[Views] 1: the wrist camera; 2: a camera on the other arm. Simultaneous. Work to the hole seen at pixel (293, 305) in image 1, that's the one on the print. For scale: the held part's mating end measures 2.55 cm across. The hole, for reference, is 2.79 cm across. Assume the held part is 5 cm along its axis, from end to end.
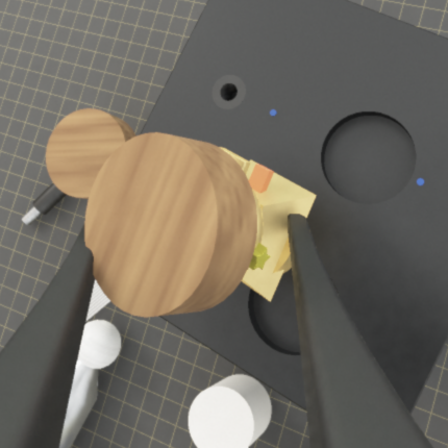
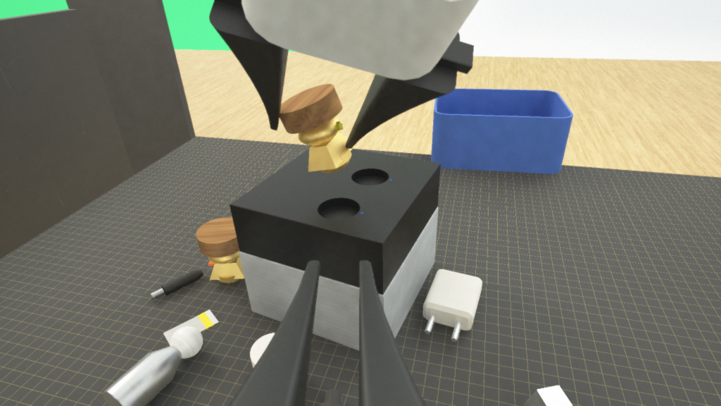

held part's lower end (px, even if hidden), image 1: (273, 229)
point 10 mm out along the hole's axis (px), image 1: (285, 308)
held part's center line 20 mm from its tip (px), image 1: (229, 226)
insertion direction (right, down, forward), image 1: [0.31, 0.19, 0.93]
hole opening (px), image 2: (338, 208)
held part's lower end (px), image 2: (336, 165)
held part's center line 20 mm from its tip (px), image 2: (324, 139)
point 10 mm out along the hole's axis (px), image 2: (337, 195)
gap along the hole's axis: 21 mm
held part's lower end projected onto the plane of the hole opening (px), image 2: (337, 192)
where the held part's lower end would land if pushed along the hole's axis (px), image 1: (289, 231)
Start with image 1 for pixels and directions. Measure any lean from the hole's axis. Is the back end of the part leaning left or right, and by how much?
Left, 19°
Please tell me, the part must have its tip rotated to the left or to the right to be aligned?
To the left.
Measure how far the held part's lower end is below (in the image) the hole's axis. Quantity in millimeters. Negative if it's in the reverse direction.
-22
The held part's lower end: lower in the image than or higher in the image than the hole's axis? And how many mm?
22 mm higher
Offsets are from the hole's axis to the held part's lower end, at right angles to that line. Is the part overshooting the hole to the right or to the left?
left
